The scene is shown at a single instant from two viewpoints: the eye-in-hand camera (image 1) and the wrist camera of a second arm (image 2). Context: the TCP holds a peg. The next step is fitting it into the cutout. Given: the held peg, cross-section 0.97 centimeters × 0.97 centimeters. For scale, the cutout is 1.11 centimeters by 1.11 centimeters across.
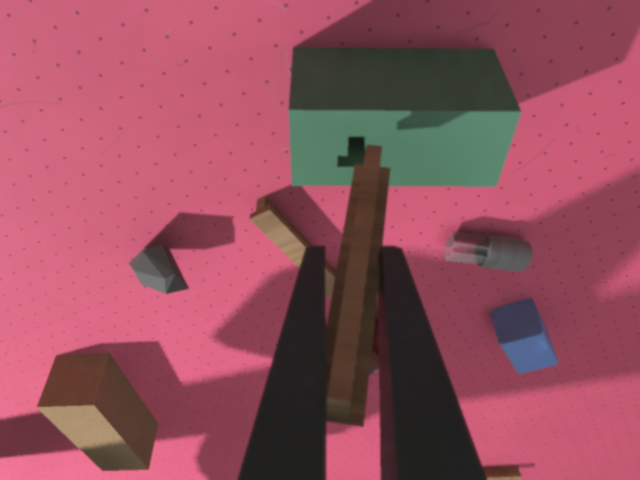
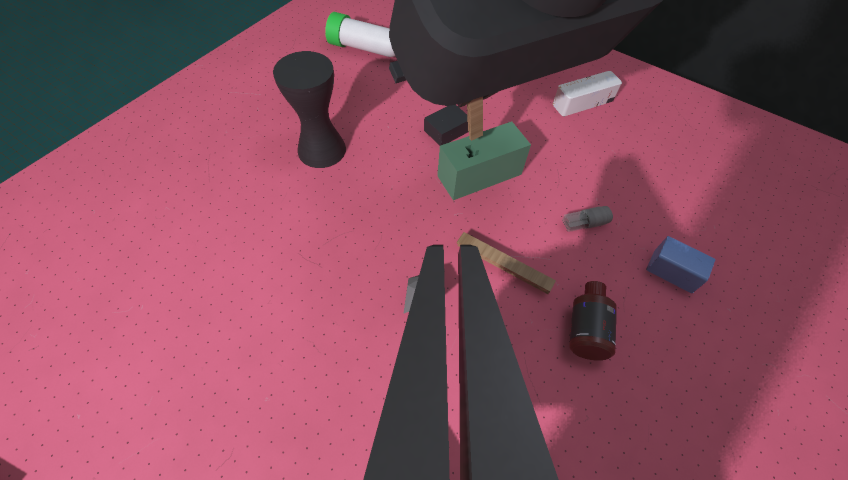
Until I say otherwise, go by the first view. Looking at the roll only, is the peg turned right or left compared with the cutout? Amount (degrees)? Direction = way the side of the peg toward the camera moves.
0°
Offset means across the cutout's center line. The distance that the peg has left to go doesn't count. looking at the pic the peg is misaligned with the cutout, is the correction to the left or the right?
to the left
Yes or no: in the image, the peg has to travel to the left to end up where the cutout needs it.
Yes
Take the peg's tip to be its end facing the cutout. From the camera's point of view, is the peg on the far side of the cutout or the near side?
The near side
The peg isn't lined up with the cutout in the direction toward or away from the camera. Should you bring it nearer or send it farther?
Farther
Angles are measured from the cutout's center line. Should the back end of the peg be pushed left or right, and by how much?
Right, 9°
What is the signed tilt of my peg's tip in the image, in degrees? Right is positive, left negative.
9°
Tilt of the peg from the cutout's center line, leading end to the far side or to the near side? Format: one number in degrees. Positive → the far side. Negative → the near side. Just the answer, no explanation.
1
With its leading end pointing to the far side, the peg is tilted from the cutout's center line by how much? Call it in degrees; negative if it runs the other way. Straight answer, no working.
1
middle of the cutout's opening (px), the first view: [356, 152]
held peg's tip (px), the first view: [373, 159]
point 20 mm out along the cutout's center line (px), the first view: [360, 199]
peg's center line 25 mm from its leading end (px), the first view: [363, 225]
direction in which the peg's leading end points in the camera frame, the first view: [0.15, -0.73, 0.67]
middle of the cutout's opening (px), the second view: [471, 150]
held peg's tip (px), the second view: [473, 133]
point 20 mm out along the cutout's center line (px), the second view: [475, 130]
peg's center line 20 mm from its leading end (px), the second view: [473, 113]
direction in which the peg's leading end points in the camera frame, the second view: [0.11, 0.48, 0.87]
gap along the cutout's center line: 10.6 mm
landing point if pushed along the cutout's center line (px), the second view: [472, 144]
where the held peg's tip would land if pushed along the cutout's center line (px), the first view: [370, 135]
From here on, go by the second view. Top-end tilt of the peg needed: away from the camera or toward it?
The top end needs tilting 5° away from the camera.
